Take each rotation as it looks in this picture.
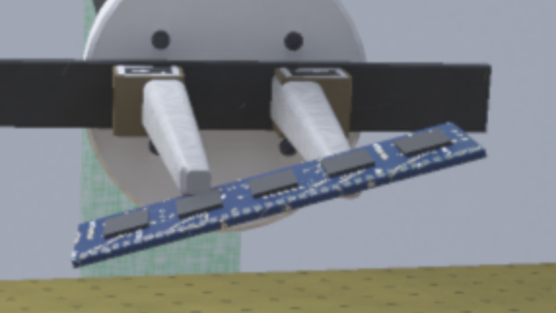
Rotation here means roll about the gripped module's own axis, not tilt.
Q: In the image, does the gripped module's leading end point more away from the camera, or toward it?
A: toward
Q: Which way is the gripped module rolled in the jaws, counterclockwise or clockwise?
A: counterclockwise
